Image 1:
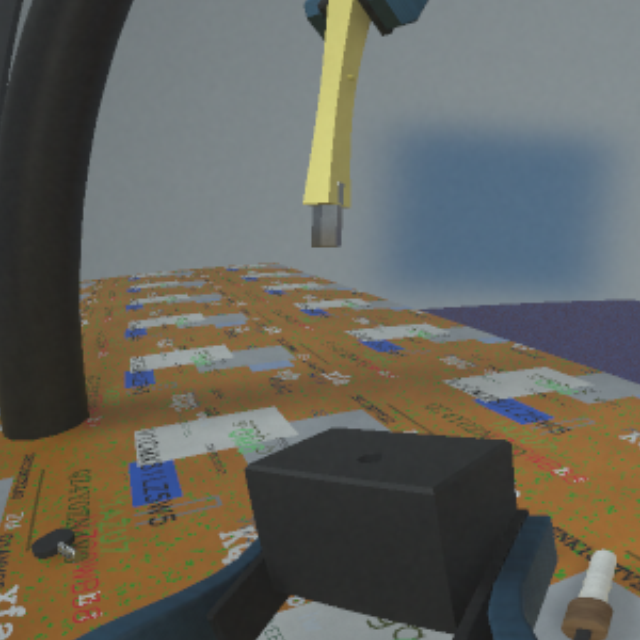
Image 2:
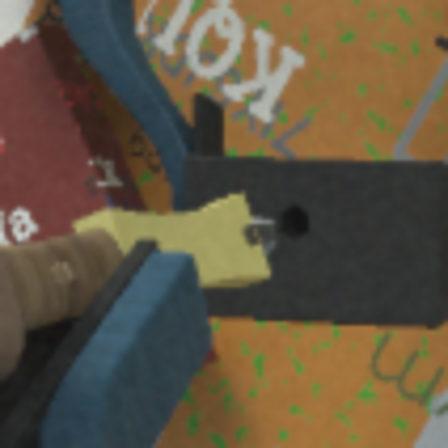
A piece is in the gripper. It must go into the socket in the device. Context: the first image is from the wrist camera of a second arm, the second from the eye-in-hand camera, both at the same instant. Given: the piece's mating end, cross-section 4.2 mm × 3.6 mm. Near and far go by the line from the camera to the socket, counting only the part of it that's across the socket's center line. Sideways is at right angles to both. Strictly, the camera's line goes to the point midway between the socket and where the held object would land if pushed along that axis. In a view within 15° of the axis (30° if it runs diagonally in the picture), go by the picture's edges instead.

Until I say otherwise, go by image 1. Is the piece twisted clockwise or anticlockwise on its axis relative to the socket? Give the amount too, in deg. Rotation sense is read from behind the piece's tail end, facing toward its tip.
Unclear from this view: probably between 0.0° and 31.0° anticlockwise. I'd look again from closer, or from another side.
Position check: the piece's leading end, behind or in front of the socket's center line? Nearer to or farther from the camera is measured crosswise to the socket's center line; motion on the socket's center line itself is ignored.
Behind
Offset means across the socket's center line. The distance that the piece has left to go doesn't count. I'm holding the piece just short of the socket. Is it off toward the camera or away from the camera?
It's off away from the camera.
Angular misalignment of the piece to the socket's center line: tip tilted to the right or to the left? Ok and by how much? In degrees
2.9° left
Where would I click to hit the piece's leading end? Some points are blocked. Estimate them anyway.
(326, 247)
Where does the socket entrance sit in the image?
(371, 458)
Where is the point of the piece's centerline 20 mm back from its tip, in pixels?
(337, 98)
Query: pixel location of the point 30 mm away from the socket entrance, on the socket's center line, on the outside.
(354, 229)
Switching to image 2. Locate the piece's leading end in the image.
(260, 235)
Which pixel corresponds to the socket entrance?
(294, 222)
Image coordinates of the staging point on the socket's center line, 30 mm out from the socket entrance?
(207, 233)
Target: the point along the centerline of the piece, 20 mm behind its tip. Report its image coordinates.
(180, 253)
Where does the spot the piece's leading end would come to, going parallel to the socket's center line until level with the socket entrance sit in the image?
(334, 225)
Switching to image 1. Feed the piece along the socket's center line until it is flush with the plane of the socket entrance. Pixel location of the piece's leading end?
(343, 454)
